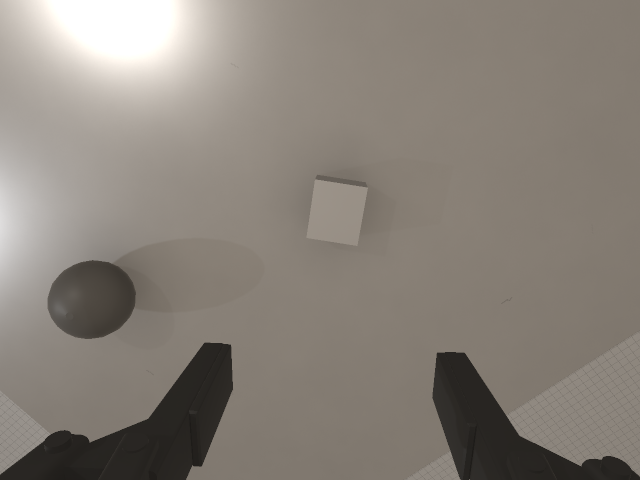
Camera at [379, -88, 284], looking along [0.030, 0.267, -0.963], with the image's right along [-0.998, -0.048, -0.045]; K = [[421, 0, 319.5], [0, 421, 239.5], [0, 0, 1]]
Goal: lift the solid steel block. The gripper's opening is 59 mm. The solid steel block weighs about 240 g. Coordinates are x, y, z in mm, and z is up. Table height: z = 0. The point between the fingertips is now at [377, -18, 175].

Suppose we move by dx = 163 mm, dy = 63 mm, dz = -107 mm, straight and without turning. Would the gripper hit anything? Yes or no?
No
